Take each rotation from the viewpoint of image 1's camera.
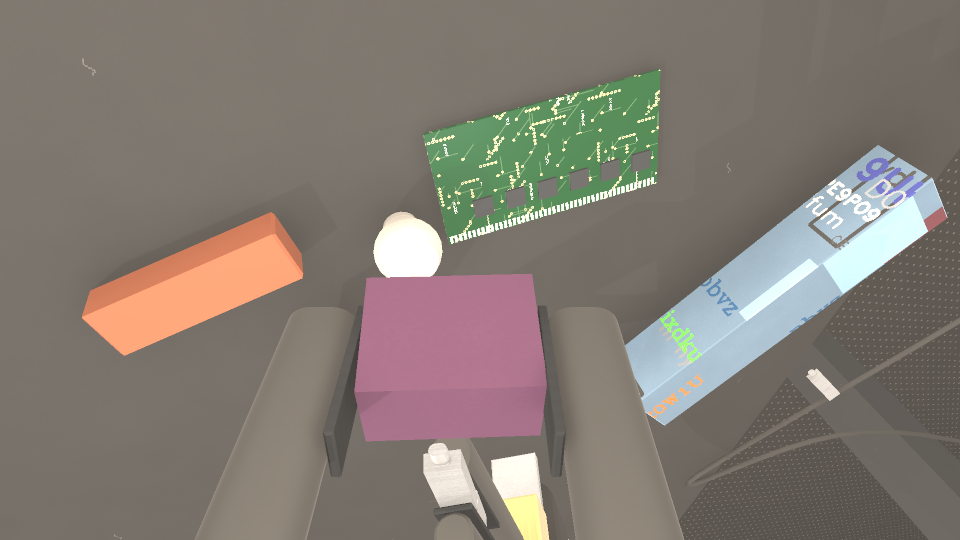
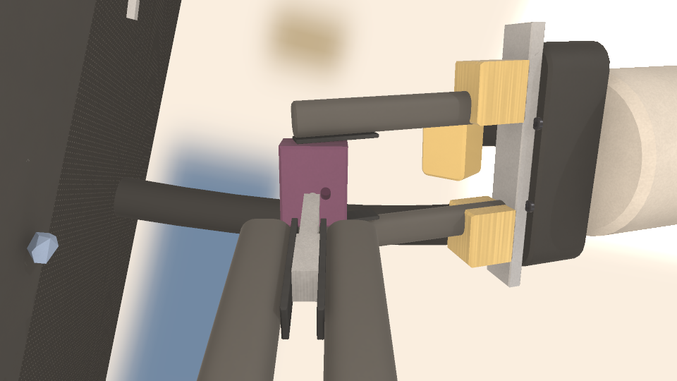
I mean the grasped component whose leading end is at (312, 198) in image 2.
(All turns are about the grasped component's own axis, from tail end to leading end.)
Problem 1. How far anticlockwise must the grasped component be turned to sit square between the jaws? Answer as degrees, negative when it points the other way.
0
